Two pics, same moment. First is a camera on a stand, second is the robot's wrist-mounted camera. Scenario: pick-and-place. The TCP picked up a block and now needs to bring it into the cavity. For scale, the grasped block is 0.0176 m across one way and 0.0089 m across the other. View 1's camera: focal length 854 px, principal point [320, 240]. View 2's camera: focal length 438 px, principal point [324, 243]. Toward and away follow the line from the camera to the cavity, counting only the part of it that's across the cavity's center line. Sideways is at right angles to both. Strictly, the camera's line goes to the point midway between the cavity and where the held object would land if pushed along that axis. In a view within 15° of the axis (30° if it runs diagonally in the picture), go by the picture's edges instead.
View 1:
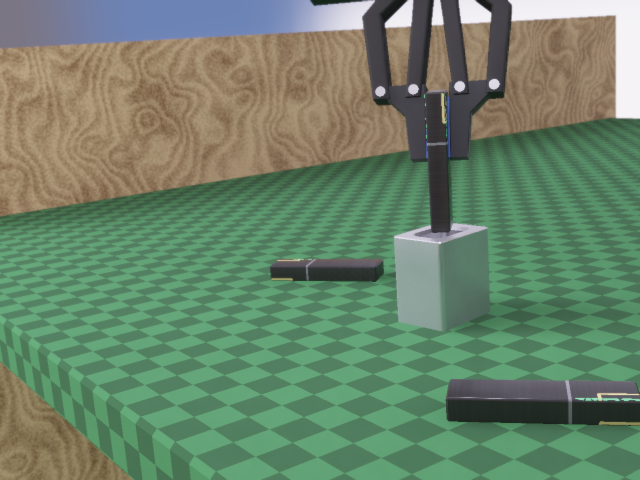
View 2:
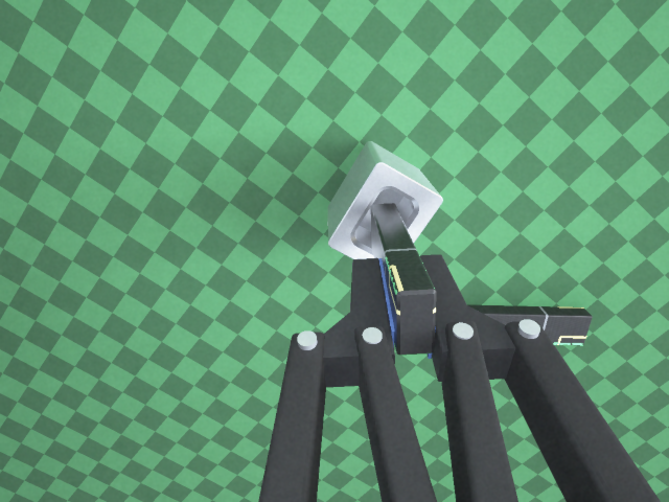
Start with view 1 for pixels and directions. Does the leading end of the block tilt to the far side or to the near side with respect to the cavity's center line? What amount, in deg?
0°
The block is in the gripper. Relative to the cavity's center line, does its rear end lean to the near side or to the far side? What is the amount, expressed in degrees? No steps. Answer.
0°
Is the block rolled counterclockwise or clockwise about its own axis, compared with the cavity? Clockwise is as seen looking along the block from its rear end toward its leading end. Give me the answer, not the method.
counterclockwise
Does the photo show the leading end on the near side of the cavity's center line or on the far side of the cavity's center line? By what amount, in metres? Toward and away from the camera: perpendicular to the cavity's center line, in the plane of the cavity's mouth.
0.0008 m to the far side
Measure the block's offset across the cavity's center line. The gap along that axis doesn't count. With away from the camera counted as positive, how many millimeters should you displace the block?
-0.8 mm
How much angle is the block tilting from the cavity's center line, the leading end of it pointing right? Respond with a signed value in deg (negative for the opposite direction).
0
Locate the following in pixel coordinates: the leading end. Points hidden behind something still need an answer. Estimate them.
[442, 228]
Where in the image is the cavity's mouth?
[440, 231]
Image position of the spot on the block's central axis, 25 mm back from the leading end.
[439, 175]
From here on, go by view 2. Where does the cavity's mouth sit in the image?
[384, 222]
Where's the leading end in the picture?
[383, 226]
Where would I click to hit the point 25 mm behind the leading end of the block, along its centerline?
[393, 255]
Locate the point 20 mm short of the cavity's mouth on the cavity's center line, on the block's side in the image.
[392, 244]
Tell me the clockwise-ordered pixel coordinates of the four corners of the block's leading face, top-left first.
[372, 205], [393, 204], [393, 246], [373, 247]
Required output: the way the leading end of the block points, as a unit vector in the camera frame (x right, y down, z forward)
[0.00, -0.40, 0.92]
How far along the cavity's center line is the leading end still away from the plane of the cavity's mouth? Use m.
0.0011 m
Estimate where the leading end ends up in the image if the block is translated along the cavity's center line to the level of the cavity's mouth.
[382, 225]
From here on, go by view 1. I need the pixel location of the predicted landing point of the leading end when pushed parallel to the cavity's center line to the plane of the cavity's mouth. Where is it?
[442, 231]
